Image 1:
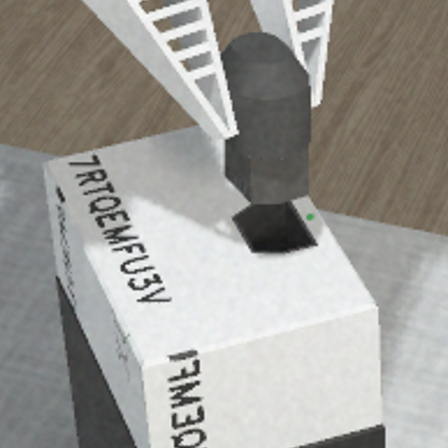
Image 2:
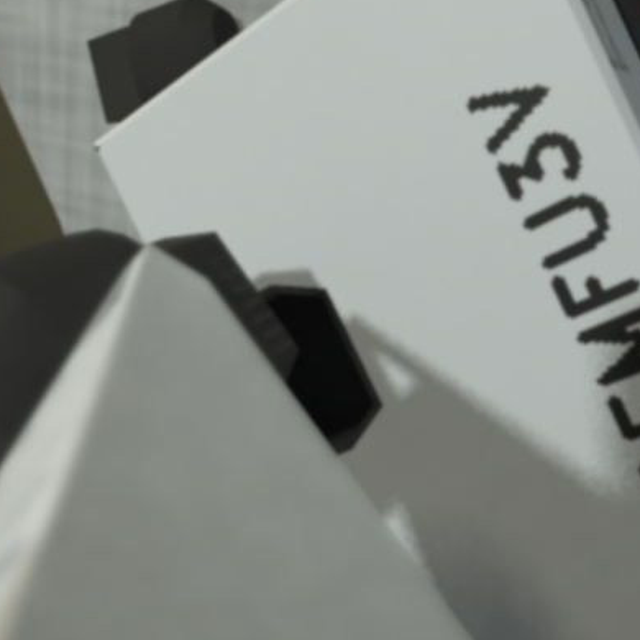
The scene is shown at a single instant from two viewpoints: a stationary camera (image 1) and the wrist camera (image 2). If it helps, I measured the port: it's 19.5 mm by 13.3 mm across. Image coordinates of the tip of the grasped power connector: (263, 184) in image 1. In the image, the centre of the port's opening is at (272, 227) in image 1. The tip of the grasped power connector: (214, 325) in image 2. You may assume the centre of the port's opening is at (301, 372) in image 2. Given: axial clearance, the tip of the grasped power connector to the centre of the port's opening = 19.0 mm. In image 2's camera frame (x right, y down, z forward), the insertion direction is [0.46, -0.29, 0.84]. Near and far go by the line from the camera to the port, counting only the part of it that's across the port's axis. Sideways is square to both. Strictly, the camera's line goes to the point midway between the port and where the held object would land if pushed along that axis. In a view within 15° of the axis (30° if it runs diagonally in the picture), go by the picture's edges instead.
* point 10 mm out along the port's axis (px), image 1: (269, 192)
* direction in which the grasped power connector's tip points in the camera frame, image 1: [0.02, 0.84, 0.55]
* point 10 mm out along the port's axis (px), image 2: (262, 394)
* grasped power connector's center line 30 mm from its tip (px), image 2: (0, 440)
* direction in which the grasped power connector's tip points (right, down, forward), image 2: [0.48, -0.36, 0.80]
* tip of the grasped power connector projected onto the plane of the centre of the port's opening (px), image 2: (295, 293)
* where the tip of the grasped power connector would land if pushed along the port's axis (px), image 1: (268, 251)
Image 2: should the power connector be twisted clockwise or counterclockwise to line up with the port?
clockwise
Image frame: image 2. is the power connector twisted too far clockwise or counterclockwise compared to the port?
counterclockwise
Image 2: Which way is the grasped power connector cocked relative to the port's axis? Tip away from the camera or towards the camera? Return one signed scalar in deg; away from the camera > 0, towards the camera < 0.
-4
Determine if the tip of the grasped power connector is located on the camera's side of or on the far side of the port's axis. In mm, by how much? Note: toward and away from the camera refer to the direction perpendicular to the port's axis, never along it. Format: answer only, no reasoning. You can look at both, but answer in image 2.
camera's side, 3.8 mm
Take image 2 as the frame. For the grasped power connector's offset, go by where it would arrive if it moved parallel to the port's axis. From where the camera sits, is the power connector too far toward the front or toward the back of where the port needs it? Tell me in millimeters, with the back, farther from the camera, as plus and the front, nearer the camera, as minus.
-3.8 mm
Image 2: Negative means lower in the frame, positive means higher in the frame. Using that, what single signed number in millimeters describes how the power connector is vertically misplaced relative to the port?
+8.5 mm
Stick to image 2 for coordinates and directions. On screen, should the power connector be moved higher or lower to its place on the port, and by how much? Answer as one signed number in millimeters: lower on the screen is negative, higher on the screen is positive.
-8.5 mm
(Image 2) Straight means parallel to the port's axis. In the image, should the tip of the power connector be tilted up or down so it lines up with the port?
down
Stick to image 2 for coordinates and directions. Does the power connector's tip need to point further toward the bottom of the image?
Yes
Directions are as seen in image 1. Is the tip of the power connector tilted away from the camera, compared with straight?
No
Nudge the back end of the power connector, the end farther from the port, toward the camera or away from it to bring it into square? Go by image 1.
Toward the camera
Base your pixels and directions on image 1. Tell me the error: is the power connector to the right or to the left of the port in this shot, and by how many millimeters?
To the left, 1.3 millimeters
